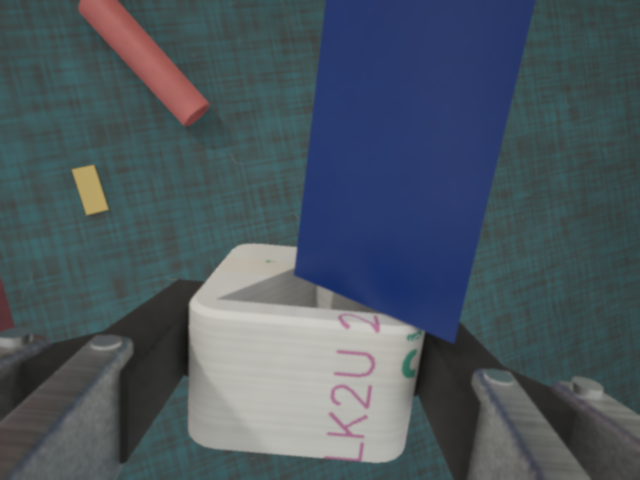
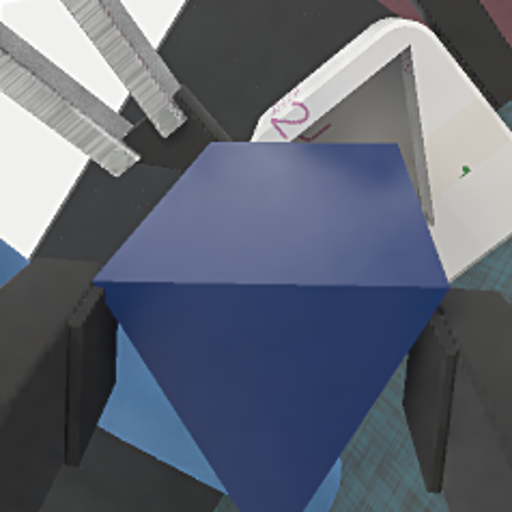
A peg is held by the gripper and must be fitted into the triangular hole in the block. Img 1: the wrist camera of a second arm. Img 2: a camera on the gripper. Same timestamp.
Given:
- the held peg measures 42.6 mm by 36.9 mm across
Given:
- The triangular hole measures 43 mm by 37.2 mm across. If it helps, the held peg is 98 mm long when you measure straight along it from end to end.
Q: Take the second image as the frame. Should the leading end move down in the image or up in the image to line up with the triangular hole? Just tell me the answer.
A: up

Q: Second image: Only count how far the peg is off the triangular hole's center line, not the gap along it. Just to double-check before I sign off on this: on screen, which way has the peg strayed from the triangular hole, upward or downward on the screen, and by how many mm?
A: Downward, 11 mm

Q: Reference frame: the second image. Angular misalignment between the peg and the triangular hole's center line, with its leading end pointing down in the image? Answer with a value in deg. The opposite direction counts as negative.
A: -1

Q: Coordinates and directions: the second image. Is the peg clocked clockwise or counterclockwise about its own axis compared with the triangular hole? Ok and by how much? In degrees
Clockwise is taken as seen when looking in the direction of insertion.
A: 39° clockwise

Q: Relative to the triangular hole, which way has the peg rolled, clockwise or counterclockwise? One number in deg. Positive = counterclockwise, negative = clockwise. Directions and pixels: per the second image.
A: -39
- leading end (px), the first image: [390, 292]
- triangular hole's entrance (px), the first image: [314, 287]
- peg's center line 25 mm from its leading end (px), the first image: [409, 192]
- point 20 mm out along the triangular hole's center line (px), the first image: [322, 208]
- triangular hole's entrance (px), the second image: [369, 147]
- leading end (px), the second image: [303, 195]
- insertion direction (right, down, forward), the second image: [0.03, -0.19, 0.98]
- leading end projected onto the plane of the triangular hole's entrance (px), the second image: [303, 194]
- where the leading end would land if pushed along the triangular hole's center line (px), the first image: [390, 296]
